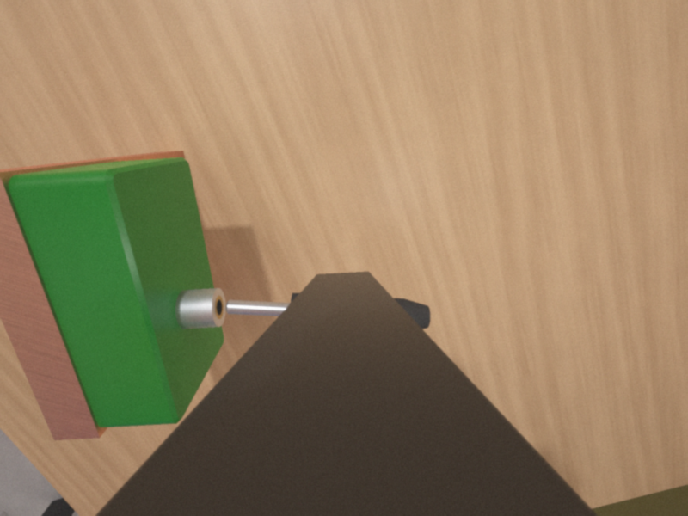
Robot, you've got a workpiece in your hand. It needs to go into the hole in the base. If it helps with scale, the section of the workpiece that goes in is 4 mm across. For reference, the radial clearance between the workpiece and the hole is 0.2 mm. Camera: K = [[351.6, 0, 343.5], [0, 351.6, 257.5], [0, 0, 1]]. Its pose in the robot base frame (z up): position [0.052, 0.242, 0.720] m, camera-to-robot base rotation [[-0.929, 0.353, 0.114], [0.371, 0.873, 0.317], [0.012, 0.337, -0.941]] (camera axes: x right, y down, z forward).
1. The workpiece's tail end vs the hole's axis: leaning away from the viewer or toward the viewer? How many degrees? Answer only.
3° away
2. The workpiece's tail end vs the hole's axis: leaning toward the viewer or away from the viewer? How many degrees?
3° away
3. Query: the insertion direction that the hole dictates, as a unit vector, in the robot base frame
[0.95, -0.32, 0.00]
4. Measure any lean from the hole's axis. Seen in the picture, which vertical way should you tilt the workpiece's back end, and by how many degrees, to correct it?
Up, 6°
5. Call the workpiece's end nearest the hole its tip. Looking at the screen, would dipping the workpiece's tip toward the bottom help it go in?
Yes
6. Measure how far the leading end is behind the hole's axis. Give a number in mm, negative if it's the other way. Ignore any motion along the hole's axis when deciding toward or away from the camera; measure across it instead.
-0.1
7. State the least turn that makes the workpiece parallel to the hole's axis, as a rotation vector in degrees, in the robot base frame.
[0, 0, 7]
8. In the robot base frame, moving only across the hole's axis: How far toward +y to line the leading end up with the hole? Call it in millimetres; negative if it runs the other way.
0.0
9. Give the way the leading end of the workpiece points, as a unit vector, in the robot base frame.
[0.90, -0.43, 0.01]
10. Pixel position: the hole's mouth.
[219, 307]
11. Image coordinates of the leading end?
[227, 306]
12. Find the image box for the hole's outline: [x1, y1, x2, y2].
[216, 299, 222, 315]
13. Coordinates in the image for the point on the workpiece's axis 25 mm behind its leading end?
[316, 311]
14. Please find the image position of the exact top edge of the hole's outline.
[219, 299]
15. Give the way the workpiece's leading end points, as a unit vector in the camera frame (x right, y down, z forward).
[-1.00, -0.06, -0.04]
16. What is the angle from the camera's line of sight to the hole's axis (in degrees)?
70
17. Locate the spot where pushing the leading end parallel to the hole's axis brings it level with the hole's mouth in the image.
[219, 307]
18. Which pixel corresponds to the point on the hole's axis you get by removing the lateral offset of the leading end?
[227, 306]
